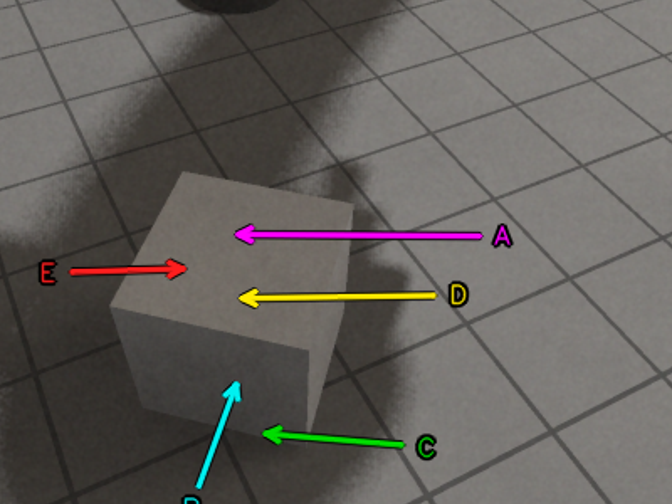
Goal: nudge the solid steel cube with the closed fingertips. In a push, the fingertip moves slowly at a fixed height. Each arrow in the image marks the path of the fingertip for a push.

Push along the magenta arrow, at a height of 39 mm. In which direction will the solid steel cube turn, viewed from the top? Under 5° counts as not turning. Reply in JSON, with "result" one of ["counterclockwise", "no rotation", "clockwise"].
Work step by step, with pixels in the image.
The push goes from (479, 236) to (238, 234).
In the image, it goes mostly left.
The center of mass is at (244, 309). Projected to the push's height, it's at (241, 270).
The push's line passes above the center of mass.
Pushing left, above the center of mass, turns it counterclockwise.
Answer: {"result": "counterclockwise"}
